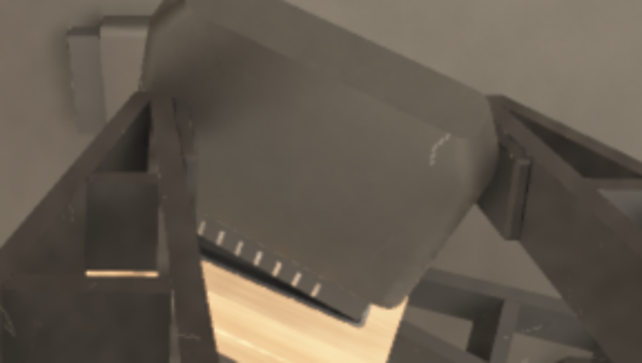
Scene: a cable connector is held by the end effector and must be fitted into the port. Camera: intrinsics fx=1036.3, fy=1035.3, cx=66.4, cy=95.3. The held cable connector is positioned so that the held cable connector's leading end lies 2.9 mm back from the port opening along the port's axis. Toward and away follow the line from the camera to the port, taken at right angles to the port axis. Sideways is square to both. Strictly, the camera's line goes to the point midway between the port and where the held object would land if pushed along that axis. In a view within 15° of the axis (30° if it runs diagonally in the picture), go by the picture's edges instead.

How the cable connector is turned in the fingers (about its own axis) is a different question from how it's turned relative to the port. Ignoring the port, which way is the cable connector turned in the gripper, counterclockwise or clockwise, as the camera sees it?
It's turned clockwise in the gripper.
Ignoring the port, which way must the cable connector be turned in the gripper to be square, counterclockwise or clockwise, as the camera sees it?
It must be turned counterclockwise in the gripper.
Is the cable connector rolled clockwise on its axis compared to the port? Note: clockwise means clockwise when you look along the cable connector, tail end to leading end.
Yes
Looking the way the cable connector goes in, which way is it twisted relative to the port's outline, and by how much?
Clockwise, 5°
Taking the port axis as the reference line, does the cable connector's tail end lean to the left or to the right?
Right
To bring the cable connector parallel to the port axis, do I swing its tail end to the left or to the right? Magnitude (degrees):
2° left
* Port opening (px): (249, 258)
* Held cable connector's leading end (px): (252, 248)
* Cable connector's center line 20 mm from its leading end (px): (284, 169)
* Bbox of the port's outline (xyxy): [132, 198, 370, 324]
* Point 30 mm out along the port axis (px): (287, 129)
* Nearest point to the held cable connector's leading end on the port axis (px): (252, 248)
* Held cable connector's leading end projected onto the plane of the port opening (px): (249, 258)
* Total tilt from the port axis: 3°
